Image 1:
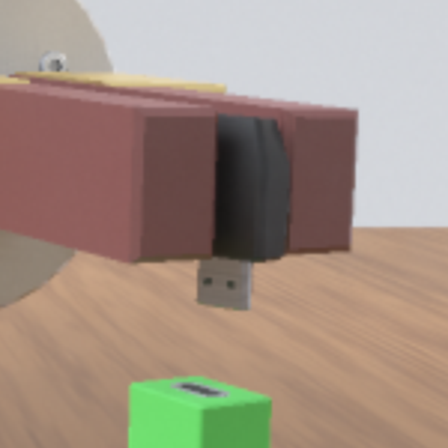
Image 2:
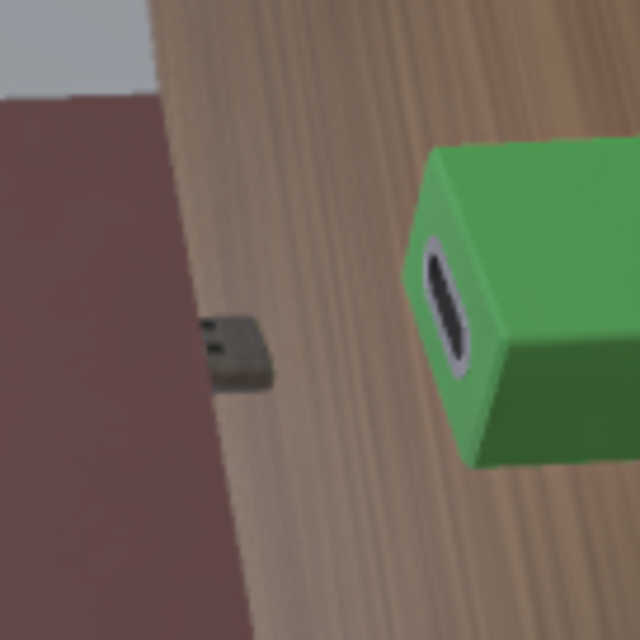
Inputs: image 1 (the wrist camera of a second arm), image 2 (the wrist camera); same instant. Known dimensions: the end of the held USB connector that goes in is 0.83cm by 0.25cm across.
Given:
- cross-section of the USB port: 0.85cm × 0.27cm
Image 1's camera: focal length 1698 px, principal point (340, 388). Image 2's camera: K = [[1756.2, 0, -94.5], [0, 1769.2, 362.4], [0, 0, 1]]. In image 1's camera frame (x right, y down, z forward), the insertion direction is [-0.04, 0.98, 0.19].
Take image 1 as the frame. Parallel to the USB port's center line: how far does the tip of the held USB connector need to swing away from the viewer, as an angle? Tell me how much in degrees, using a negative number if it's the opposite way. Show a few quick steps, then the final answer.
If it were straight, the held USB connector would be seen about 82° from end-on
It's seen about 81° from end-on
Its tail end leans 82 - 81 = 1° toward the viewer, so its tip points away from the viewer
=> -1
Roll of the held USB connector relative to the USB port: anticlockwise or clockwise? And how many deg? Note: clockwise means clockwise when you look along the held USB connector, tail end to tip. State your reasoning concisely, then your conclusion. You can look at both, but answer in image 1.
Across its tip, its midline runs from (198, 303) to (248, 311)
Matched to the USB port, that would run from (206, 302) to (240, 311)
So it's rolled about 21° anticlockwise
=> anticlockwise, 21°
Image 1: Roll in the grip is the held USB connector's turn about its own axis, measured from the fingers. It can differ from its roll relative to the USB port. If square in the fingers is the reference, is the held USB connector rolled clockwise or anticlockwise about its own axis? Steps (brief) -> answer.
Across its tip, its midline runs from (198, 303) to (248, 311)
Square in the fingers, that would run from (206, 302) to (241, 311)
So it's rolled about 21° anticlockwise
=> anticlockwise
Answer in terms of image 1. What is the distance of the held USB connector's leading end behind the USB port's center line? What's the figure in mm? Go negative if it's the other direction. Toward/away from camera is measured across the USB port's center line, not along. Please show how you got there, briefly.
Image 1: tip at (223, 306), USB port at (199, 390)
Image 2: tip at (263, 352), USB port at (446, 305)
Let g be the gap along the axis, d the offset away from image 1's camera, and s the offset to the right in image 1
s ≈ 2.9 mm
In image 1 it looks 11.2 mm out along the axis: 0.98 g + 0.2 d = 11.2
In image 2 it looks 2.3 mm across the axis (down is positive): 0.98 d + 0.18 s = 2.3
Solving: g = 11.1 mm, d = 1.8 mm
=> 1.8
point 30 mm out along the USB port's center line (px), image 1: (204, 165)
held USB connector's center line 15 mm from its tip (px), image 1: (229, 195)
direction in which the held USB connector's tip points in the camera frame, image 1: [-0.07, 0.98, 0.19]
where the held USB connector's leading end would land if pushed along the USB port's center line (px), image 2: (436, 342)
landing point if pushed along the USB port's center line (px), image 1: (221, 387)
